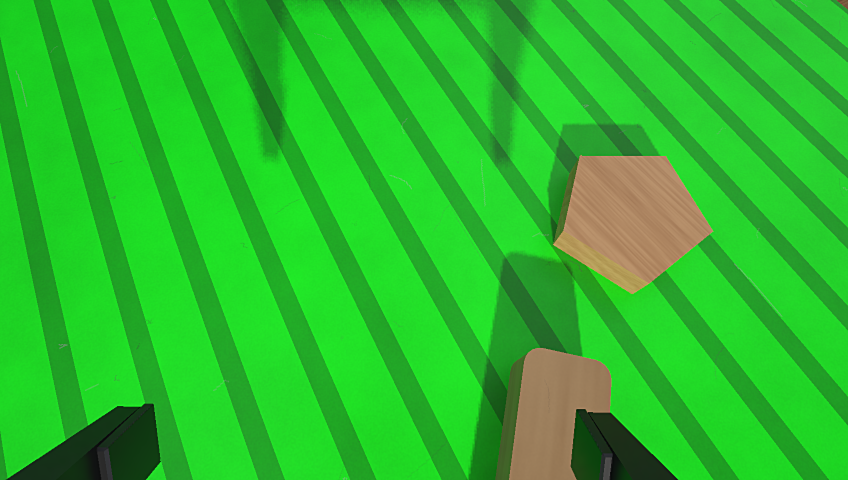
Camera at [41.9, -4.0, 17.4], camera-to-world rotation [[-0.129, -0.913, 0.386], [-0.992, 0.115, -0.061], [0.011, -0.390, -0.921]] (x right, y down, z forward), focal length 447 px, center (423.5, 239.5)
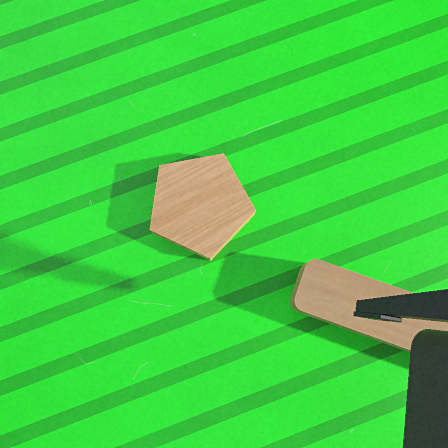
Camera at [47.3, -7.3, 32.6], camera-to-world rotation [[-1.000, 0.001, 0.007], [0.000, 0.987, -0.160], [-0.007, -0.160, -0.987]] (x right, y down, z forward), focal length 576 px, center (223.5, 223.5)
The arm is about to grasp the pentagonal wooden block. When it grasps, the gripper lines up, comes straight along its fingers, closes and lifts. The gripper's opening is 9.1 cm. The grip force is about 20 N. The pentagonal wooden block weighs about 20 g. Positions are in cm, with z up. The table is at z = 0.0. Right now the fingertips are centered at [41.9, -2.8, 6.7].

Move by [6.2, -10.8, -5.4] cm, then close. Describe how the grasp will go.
It's held firmly, and lifts cleanly.
